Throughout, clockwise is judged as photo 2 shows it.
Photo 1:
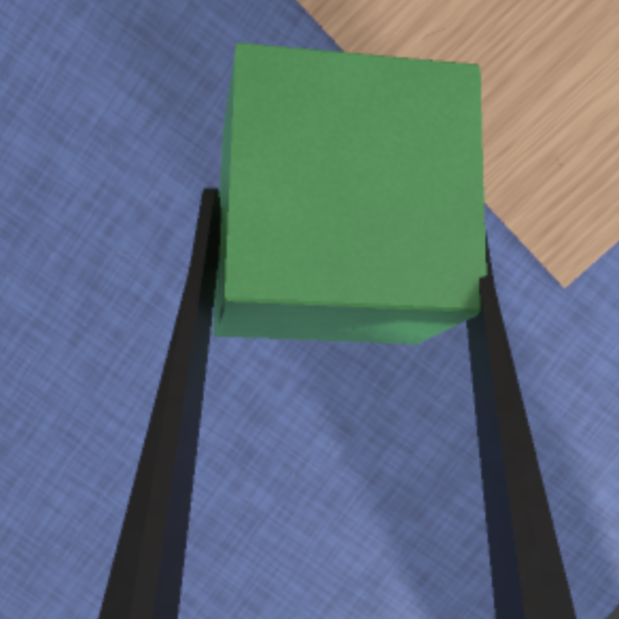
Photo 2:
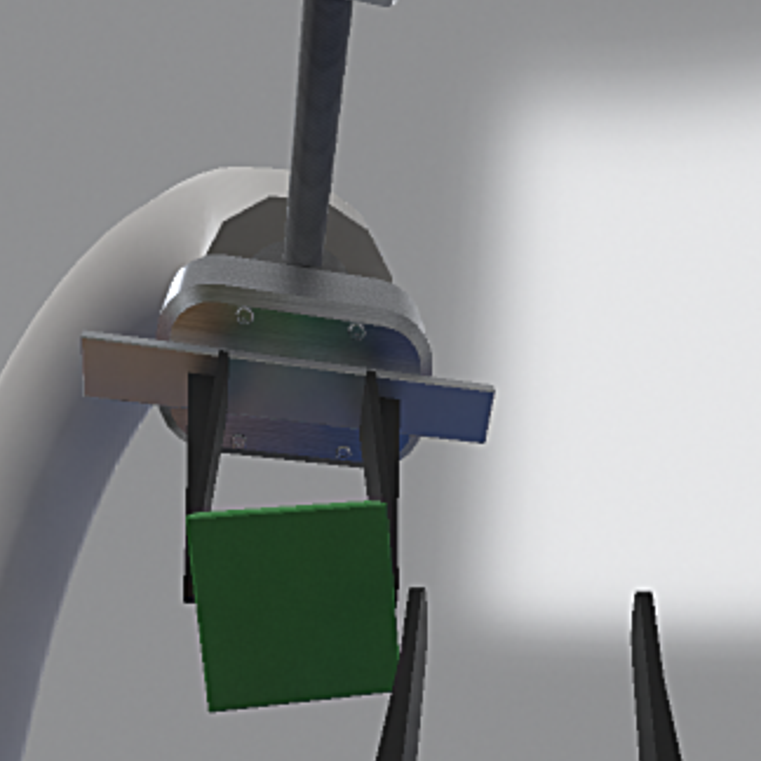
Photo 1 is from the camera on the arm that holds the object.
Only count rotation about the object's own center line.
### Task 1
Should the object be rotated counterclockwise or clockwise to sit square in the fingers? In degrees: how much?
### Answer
Clockwise, 10°
